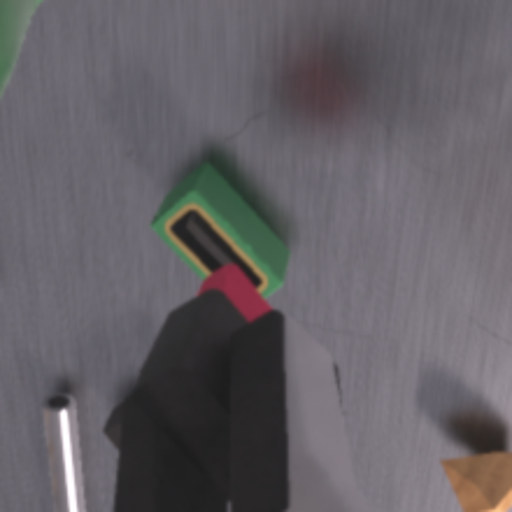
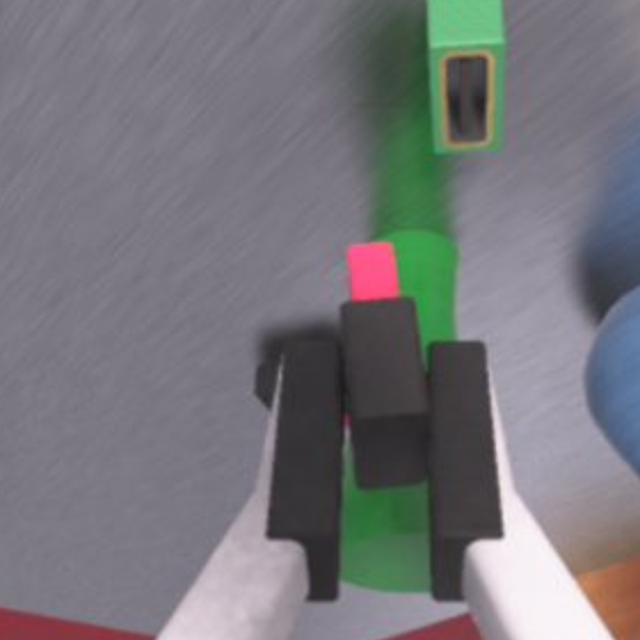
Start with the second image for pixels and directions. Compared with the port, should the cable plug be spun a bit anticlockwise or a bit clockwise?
anticlockwise
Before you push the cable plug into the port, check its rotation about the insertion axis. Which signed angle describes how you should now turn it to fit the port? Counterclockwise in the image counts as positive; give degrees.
+4°
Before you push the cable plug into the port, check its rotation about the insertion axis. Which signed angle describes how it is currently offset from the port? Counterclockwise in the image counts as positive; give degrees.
-4°
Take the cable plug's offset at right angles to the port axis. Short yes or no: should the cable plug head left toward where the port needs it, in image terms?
No
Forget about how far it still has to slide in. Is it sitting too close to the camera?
Yes
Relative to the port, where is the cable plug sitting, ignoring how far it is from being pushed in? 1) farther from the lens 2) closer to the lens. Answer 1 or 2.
2
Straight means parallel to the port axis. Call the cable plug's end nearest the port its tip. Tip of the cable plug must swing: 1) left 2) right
2
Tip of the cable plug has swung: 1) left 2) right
1
